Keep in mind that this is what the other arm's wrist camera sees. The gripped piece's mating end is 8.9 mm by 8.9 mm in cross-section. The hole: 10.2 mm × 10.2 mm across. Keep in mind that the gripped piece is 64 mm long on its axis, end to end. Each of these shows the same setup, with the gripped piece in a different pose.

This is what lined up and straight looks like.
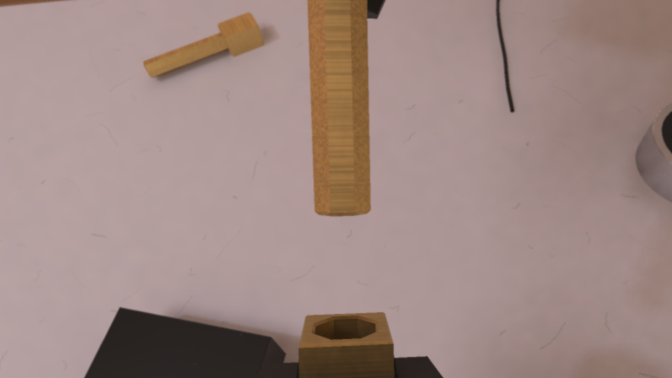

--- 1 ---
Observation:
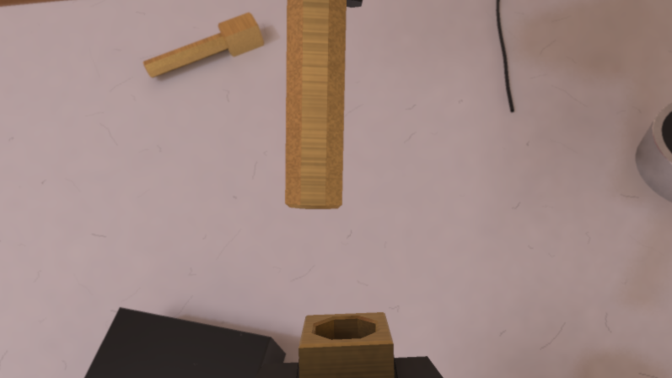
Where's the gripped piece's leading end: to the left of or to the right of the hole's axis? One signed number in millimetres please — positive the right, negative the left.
-4.6
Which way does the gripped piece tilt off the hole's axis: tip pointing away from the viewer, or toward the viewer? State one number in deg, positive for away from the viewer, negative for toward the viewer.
-2
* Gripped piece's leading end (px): [314, 207]

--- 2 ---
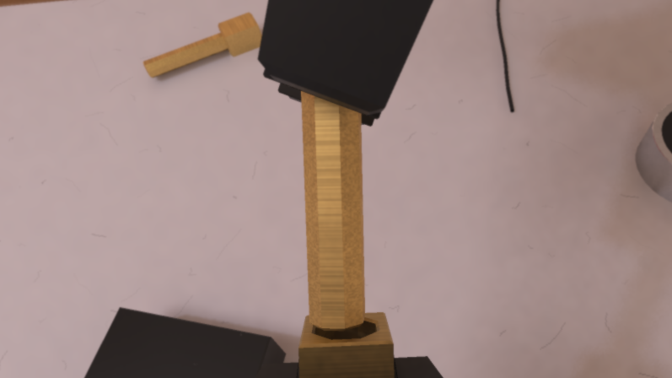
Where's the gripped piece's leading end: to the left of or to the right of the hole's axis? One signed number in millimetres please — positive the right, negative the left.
-1.3
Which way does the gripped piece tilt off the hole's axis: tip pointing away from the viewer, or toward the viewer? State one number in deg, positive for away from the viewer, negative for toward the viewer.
0
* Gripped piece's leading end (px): [337, 322]

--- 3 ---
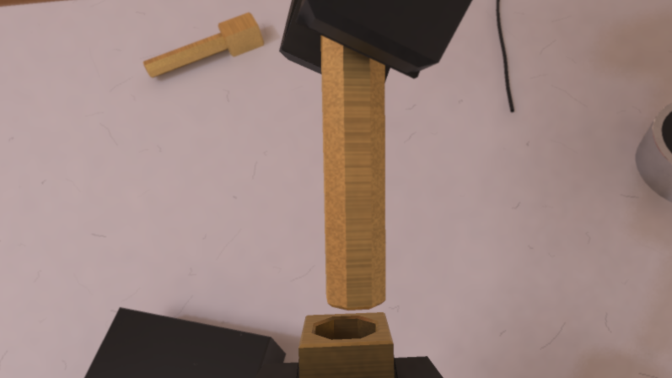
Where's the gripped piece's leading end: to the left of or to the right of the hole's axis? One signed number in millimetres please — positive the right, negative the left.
1.7
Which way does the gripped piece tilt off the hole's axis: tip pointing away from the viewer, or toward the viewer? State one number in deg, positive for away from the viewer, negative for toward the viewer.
0
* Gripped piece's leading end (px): [355, 302]

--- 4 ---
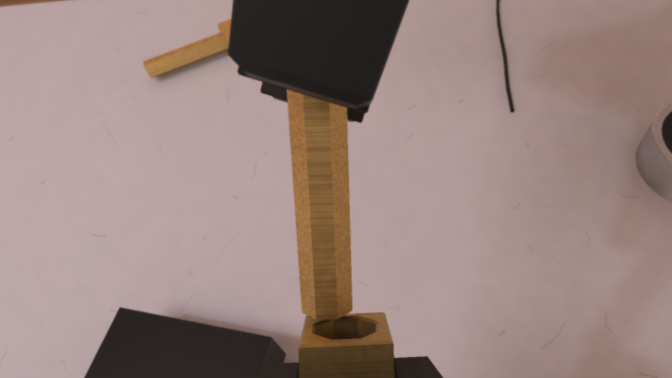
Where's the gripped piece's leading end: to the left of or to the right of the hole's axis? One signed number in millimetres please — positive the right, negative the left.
-3.0
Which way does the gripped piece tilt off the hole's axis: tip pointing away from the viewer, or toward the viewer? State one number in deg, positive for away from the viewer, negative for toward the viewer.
12
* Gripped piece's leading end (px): [327, 309]

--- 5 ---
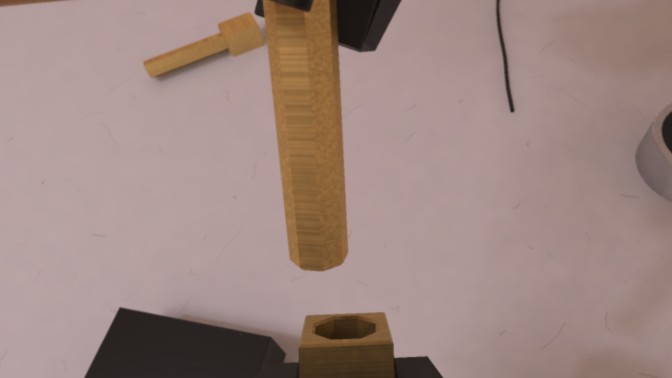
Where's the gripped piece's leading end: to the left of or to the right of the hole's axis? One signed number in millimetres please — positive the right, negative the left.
-4.0
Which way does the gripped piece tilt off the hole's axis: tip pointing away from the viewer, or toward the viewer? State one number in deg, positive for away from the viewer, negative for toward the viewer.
16
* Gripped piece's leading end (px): [319, 259]

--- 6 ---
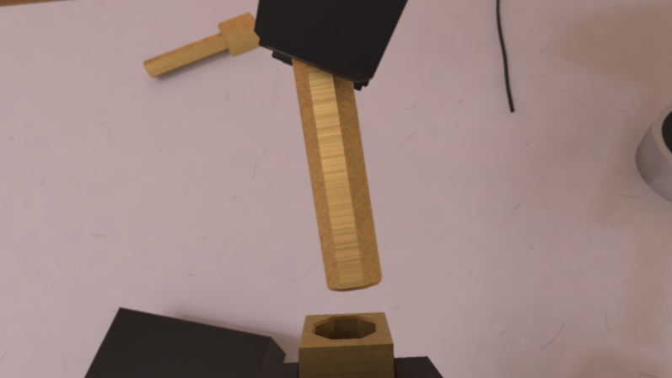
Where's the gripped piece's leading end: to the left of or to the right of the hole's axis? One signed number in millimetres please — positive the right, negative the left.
1.8
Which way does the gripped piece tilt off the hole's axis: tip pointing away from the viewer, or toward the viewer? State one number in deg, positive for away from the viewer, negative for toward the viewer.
-5
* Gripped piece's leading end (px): [355, 285]

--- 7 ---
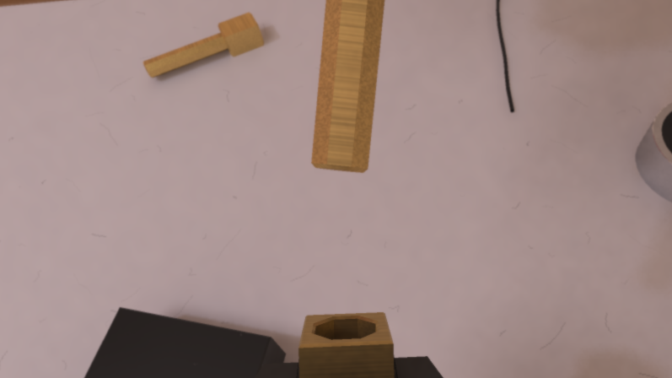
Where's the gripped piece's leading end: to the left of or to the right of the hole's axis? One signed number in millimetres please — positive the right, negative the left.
-0.3
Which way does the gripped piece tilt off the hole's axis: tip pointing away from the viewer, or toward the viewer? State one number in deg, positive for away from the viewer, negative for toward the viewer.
-3
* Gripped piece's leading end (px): [339, 170]
